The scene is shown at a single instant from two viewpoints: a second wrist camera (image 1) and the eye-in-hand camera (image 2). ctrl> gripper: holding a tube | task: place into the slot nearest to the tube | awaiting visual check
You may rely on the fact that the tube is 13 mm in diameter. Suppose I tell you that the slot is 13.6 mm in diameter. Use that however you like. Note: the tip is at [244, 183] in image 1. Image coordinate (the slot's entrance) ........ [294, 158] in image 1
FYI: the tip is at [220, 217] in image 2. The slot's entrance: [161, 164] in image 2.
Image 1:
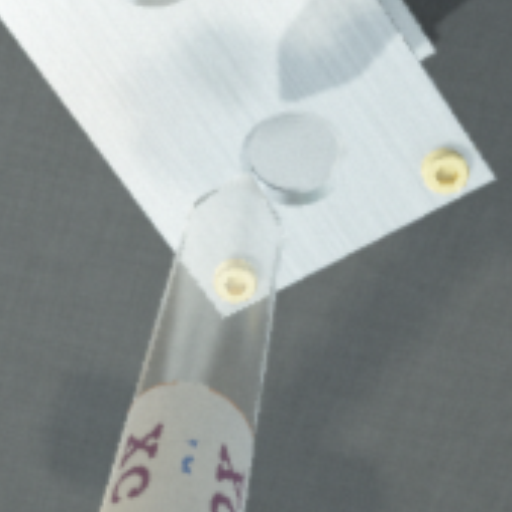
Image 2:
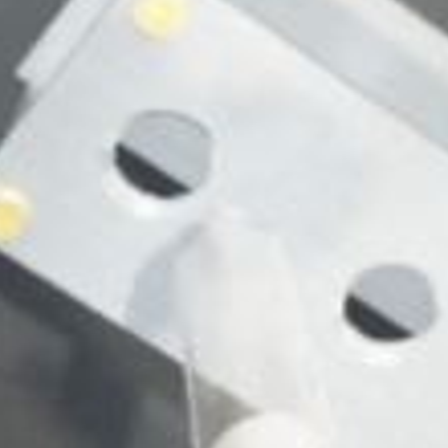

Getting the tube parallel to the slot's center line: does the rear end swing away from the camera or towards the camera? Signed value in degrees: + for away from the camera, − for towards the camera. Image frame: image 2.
5

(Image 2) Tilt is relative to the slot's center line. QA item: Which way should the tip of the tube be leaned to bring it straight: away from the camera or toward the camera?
The tip should be leaned 5° toward the camera.
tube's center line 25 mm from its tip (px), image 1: [220, 295]
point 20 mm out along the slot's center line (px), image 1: [308, 237]
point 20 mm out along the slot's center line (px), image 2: [143, 251]
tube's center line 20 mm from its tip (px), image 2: [238, 307]
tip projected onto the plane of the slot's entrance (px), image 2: [226, 166]
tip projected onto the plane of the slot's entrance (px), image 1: [240, 138]

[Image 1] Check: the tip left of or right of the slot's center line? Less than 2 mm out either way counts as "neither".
left

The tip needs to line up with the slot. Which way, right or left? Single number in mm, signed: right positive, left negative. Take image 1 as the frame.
7.6
